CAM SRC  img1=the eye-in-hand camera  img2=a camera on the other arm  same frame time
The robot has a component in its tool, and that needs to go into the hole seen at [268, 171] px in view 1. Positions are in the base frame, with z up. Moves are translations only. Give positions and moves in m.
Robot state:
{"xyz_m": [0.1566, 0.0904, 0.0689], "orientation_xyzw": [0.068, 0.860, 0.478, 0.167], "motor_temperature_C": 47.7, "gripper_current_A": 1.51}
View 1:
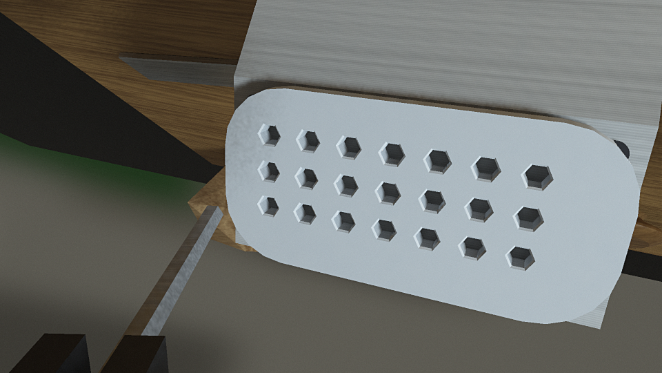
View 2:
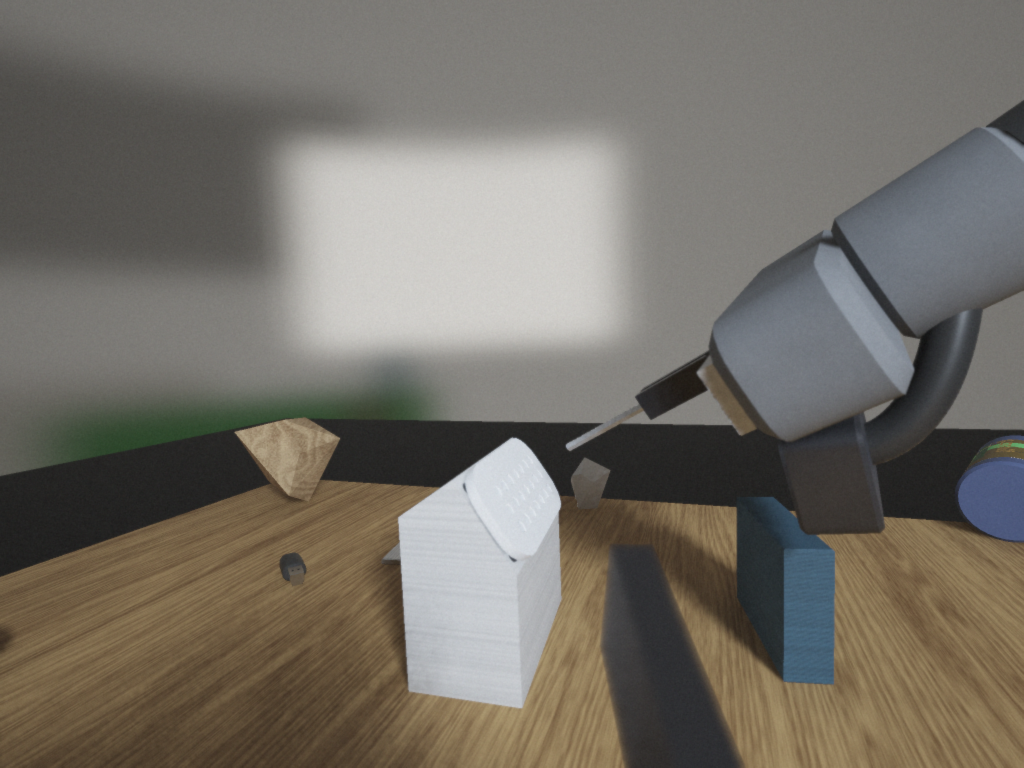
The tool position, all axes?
[0.1566, 0.0904, 0.0689]
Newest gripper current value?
1.51 A
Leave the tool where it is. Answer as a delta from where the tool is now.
[0.0000, 0.0000, 0.0000]
